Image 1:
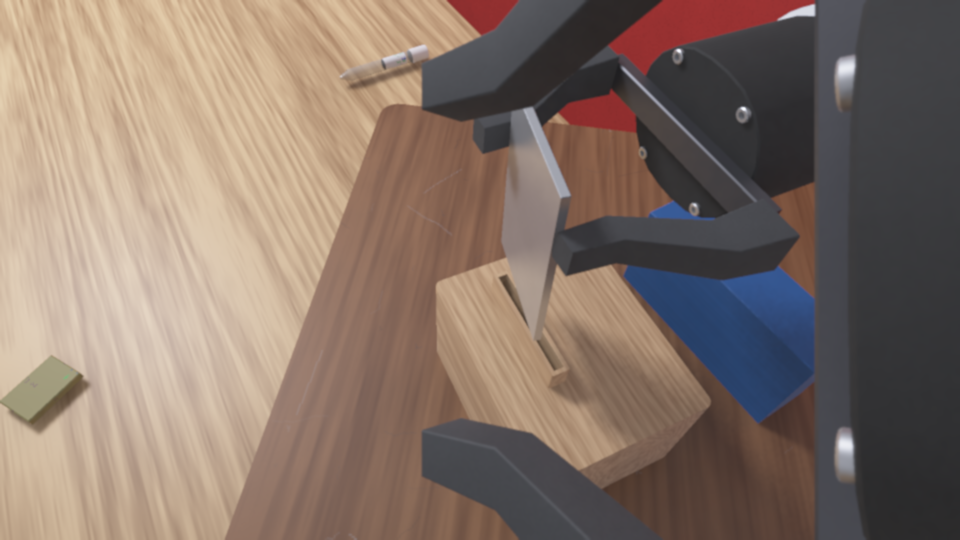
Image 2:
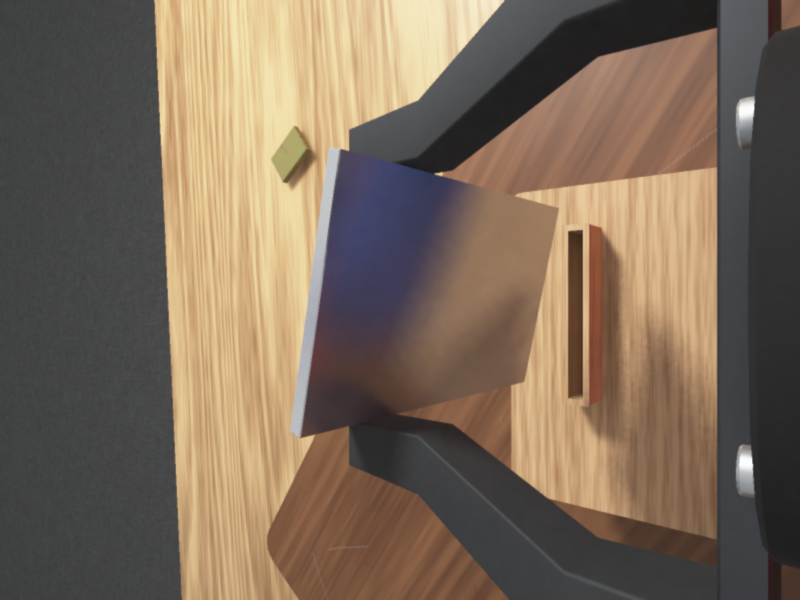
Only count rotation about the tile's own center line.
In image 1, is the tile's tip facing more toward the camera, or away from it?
Away

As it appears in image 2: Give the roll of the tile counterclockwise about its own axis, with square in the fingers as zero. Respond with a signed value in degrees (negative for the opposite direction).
-12

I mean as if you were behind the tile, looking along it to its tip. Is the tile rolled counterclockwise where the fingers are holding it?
No
